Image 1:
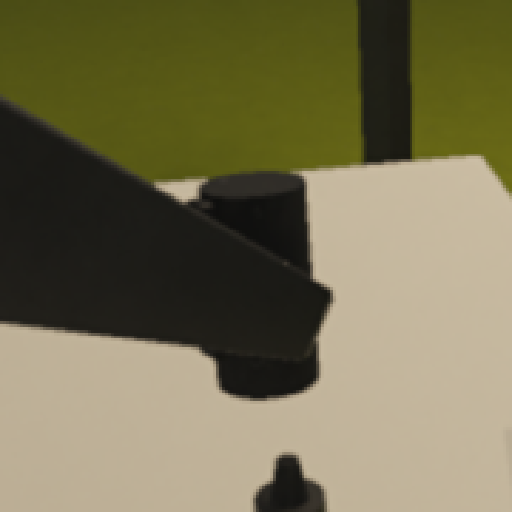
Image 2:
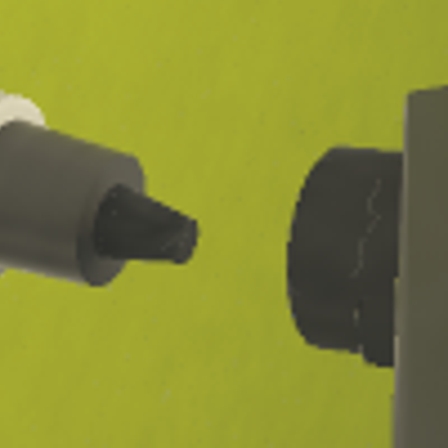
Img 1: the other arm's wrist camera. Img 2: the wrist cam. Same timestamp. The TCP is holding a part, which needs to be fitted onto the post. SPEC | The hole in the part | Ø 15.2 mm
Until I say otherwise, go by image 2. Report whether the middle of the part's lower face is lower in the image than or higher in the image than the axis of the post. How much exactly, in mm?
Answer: higher, 2.7 mm
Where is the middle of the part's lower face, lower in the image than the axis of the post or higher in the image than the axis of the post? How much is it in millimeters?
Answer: higher, 2.7 mm
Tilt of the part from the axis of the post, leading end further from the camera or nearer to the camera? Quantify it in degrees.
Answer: further, 3°
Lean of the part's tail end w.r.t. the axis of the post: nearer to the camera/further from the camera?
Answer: nearer
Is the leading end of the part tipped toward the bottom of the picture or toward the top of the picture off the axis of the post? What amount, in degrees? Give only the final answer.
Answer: down, 7°
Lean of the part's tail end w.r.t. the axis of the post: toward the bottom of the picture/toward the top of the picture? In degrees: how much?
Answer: up, 7°
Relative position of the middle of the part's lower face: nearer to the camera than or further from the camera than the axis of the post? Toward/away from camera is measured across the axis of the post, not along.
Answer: nearer
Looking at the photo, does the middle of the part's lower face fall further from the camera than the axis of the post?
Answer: no
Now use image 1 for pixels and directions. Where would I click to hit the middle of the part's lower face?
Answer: [268, 380]
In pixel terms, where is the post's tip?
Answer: [287, 460]
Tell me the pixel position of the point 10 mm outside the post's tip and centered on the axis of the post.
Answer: [283, 411]
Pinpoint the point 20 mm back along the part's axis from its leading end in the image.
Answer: [259, 268]
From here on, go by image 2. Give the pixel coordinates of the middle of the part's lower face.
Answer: [328, 247]
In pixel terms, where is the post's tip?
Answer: [187, 241]
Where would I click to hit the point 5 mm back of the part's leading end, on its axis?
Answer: [382, 253]
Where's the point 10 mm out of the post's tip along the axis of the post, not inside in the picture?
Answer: [287, 268]
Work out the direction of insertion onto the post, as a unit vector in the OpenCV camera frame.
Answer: [-0.85, -0.25, 0.47]
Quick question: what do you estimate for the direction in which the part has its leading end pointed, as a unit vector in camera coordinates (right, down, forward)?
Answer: [-0.85, -0.12, 0.51]
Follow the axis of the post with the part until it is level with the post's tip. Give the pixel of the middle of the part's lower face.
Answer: [182, 208]
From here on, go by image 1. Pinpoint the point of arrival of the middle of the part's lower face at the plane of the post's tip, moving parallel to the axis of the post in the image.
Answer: [274, 450]
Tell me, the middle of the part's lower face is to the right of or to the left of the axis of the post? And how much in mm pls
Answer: left, 2.1 mm
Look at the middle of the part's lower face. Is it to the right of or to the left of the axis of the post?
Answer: left
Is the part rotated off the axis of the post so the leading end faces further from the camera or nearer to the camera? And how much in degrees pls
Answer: nearer, 8°
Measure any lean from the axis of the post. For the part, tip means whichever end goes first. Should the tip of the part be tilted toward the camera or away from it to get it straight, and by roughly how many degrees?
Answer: Away from the camera, 8°
